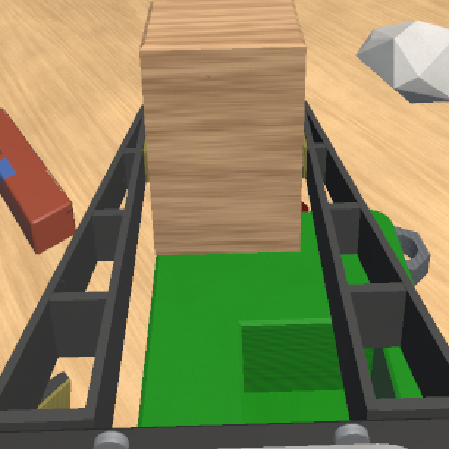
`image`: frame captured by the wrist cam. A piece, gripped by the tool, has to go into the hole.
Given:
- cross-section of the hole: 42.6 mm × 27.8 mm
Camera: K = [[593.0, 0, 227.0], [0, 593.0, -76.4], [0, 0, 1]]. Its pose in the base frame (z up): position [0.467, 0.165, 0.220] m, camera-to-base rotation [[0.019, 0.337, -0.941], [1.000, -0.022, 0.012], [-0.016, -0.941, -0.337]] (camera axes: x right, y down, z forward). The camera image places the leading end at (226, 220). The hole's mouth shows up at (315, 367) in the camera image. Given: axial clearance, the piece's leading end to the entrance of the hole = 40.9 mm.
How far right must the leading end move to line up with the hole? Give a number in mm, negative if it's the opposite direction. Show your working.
Leading end at (226, 220), hole at (315, 367)
Gap along the axis ≈ 40.9 mm
Pushed straight in, it lands at (228, 320)
Its miss has a component of 87.5 px left
Scale that way ≈ 3.31 px/mm
Offset = 87.5 / 3.31 = 26.4 mm
Answer: 26.4
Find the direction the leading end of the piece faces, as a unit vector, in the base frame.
[0.00, 0.00, -1.00]
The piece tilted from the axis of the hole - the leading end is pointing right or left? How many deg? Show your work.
Leading end at (226, 220)
50 mm back along its center line: (223, 74)
If it were straight, that would be at (223, 74)
The difference has a component of 0.0 px right
At about 3.78 px/mm, that's 0.0 / 3.78 = 0.0 mm
Its rear end leans asin(0.0 / 50) = 0° that way
Answer: 0 degrees
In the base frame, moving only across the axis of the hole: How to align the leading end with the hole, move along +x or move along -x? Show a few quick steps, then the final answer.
Move right ≈ 26.5 mm, along [0.10, 1.00, 0.00]
Move farther from the camera ≈ -12.4 mm, along [-1.00, 0.10, 0.00]
x: 26.5 × 0.1 + -12.4 × -1.0 = 15.0 mm
Answer: +x
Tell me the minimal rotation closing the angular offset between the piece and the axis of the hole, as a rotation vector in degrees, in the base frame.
[0, 0, 0]
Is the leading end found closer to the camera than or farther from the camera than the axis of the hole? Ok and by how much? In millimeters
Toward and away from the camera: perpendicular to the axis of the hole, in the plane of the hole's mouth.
12.4 mm farther
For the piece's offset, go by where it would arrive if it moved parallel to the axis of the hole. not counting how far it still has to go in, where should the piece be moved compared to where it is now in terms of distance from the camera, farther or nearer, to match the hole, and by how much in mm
nearer, 12.4 mm
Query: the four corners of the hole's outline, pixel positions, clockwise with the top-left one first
(241, 323), (376, 319), (402, 418), (245, 423)
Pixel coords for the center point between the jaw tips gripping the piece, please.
(224, 117)
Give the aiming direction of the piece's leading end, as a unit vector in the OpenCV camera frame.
[0.02, 0.94, 0.34]
